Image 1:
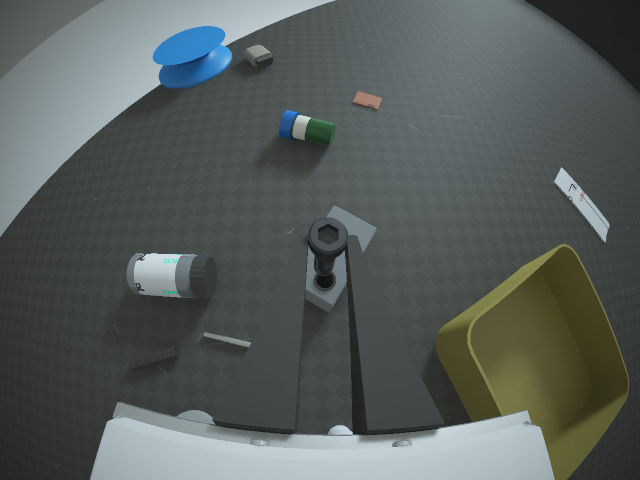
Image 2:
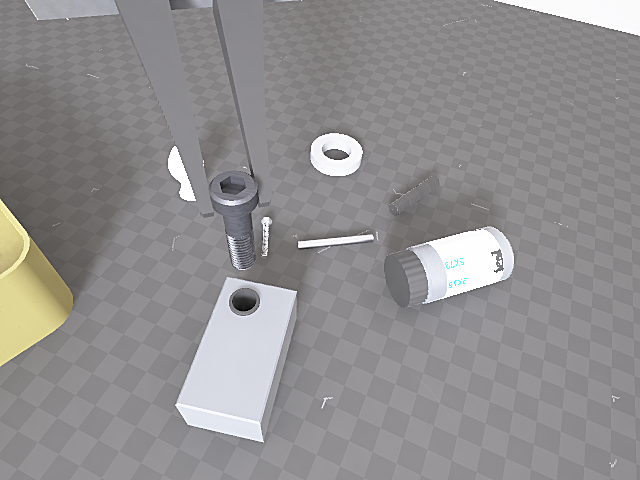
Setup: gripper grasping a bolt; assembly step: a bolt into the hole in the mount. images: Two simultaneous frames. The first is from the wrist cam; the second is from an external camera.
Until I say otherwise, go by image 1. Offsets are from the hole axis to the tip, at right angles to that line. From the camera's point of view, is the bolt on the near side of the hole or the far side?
The near side.

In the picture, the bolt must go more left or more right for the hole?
More right

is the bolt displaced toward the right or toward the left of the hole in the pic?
toward the left
